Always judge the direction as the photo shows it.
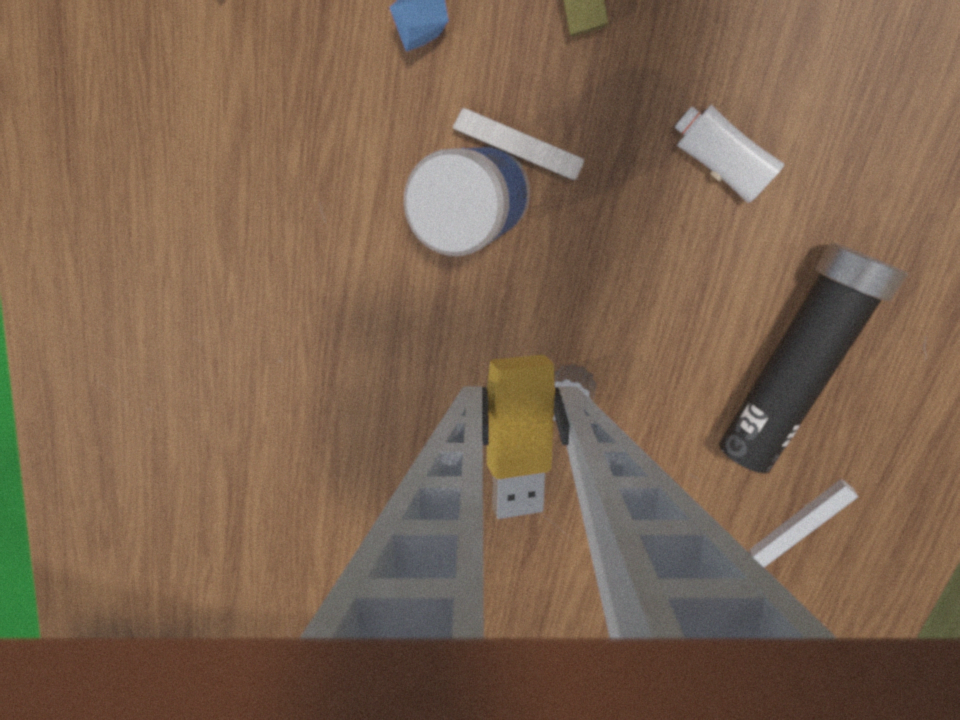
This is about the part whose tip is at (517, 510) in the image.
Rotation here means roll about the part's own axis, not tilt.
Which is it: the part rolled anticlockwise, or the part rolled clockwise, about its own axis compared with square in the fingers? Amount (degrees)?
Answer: Anticlockwise, 15.5°
